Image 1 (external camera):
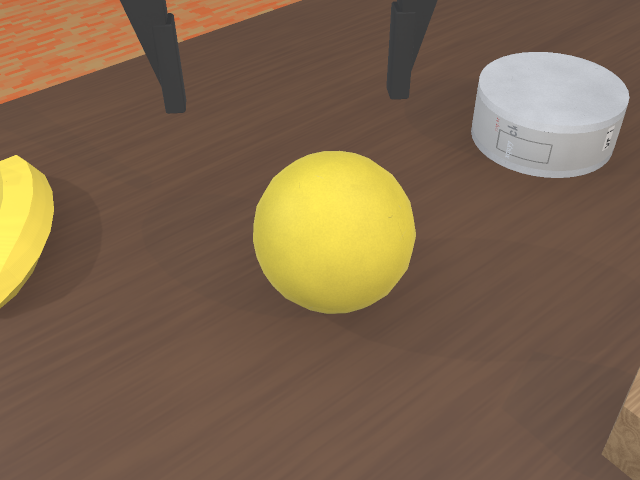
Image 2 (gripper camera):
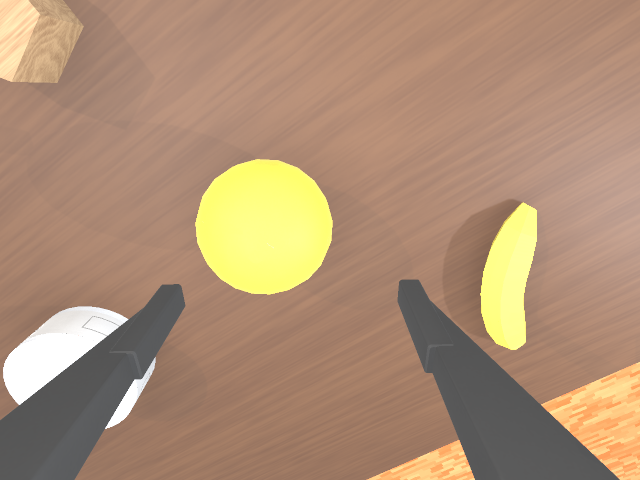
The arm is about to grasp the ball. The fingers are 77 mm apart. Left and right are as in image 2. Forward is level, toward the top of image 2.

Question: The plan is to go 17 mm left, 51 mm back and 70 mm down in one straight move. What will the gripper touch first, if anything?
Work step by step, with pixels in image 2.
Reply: Path of the gripper's tip: [291, 293] to [272, 302]
Height above the table: 106 mm to 36 mm
Nothing is in the way.
Answer: Nothing
